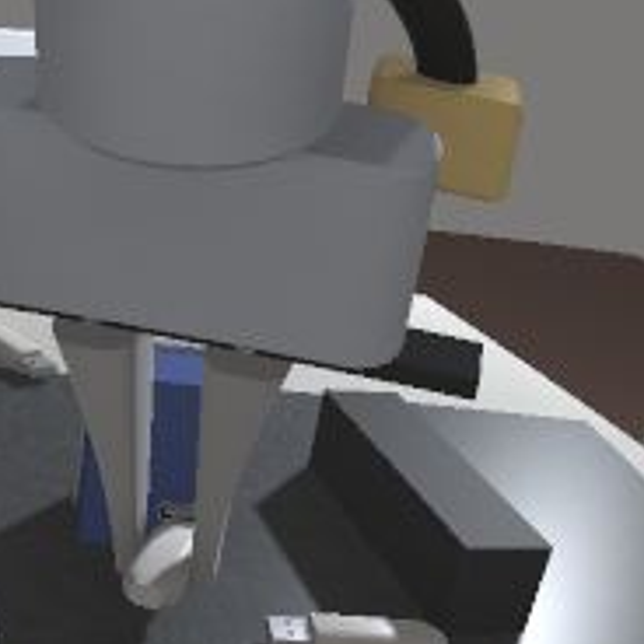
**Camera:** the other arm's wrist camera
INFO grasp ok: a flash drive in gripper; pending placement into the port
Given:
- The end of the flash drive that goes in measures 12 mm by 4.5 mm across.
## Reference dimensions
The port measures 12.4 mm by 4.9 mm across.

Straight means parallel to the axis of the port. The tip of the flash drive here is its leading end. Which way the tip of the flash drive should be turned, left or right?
It should be turned to the left.

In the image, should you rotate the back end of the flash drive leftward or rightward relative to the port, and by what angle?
Rightward, 14.9°

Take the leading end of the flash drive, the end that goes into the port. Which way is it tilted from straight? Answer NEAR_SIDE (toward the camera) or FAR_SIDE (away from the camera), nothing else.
FAR_SIDE

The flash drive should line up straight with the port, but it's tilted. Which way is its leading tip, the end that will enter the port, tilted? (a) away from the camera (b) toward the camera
a

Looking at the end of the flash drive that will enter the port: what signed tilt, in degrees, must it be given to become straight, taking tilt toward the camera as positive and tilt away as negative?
12.3°
